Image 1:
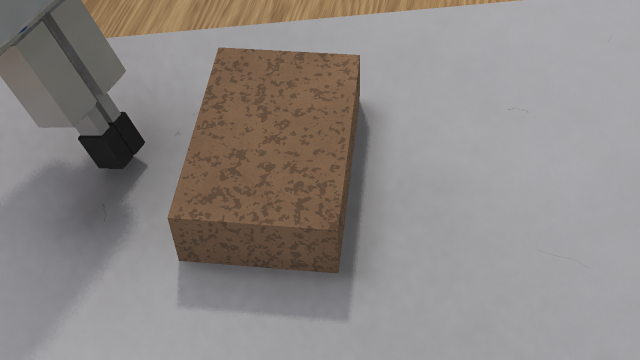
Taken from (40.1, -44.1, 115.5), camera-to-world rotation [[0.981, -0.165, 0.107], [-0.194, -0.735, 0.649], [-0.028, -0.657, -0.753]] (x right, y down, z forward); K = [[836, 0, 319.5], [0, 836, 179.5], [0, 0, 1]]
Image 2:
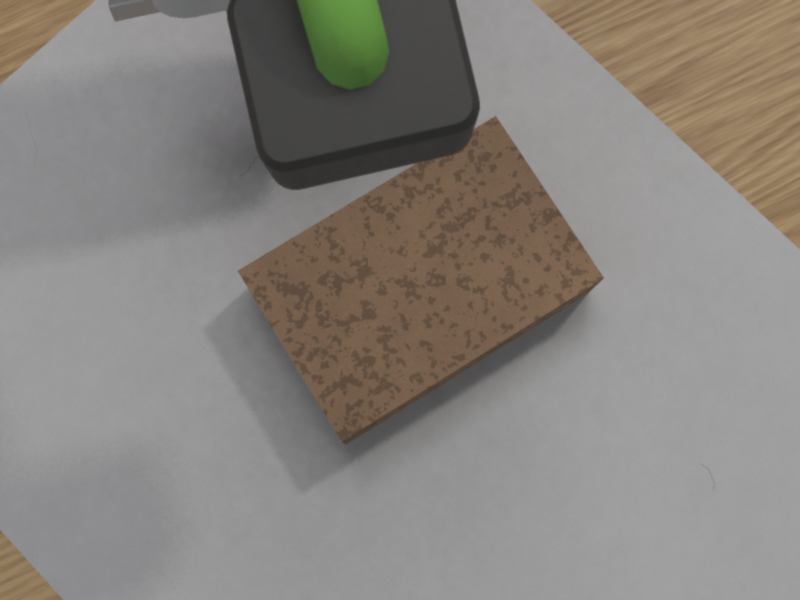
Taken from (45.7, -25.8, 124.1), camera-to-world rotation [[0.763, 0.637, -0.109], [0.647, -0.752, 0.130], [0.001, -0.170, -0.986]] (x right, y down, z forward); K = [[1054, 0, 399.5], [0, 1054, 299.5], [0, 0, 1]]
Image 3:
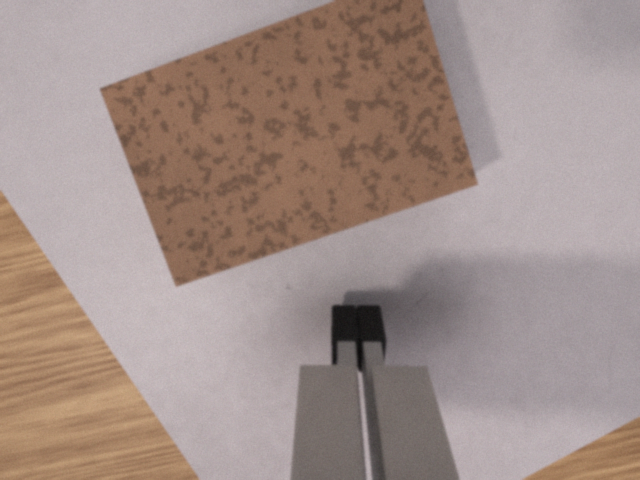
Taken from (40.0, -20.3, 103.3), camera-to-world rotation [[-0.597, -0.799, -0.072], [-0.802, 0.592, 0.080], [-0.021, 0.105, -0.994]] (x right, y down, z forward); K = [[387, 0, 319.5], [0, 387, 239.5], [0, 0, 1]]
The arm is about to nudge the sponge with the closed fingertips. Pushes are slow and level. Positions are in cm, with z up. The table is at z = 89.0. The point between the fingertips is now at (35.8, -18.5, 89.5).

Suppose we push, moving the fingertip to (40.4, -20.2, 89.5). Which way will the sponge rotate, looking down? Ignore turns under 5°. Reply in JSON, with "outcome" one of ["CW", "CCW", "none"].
{"outcome": "none"}

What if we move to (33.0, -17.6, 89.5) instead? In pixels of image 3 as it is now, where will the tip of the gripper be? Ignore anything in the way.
(380, 392)
